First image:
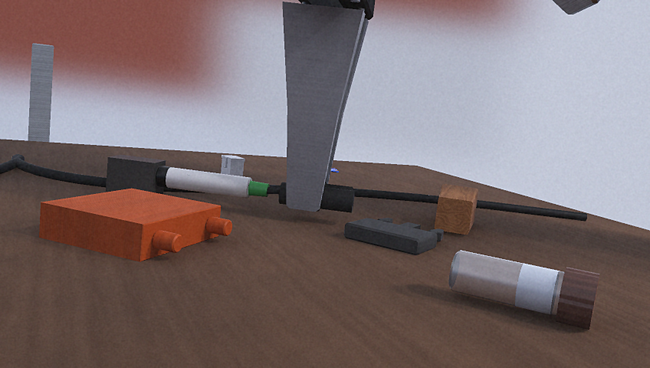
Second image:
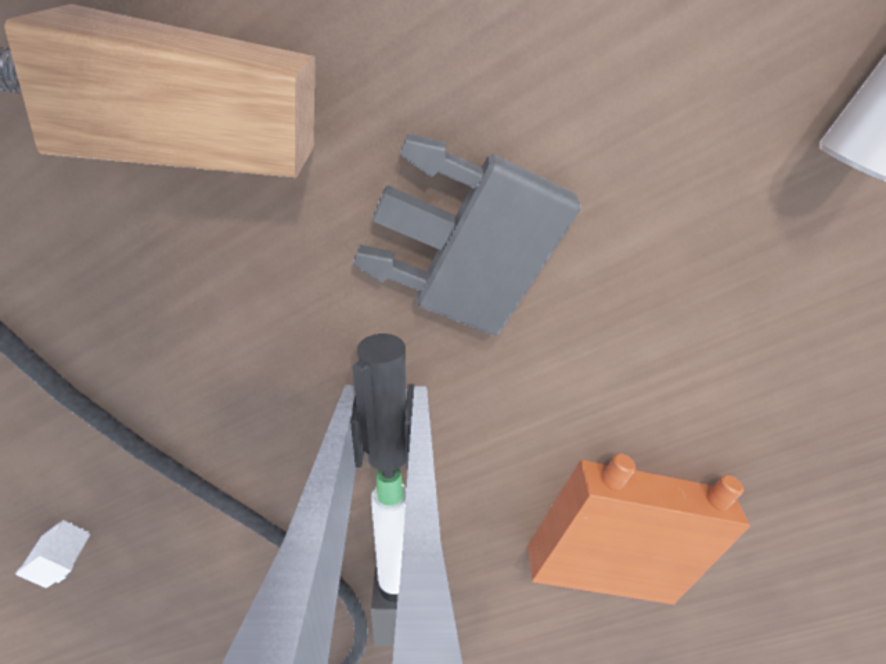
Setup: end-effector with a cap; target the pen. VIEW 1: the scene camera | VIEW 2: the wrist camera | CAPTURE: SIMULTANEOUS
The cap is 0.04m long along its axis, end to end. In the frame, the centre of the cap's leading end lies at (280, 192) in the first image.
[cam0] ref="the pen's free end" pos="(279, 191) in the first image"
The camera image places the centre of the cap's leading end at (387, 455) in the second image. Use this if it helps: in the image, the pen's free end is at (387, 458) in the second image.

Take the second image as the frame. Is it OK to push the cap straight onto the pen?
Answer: Yes. It's lined up and straight, so guide it straight on.
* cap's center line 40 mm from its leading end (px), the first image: (352, 201)
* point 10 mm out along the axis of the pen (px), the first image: (297, 194)
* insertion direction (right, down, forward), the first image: [-0.99, -0.13, 0.11]
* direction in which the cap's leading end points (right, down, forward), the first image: [-0.99, -0.12, 0.11]
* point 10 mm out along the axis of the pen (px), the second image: (386, 434)
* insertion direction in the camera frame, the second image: [-0.02, 0.81, 0.59]
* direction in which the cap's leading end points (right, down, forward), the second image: [-0.02, 0.80, 0.59]
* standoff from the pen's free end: 0.6 mm
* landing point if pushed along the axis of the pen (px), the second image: (387, 457)
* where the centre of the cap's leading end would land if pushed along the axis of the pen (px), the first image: (279, 192)
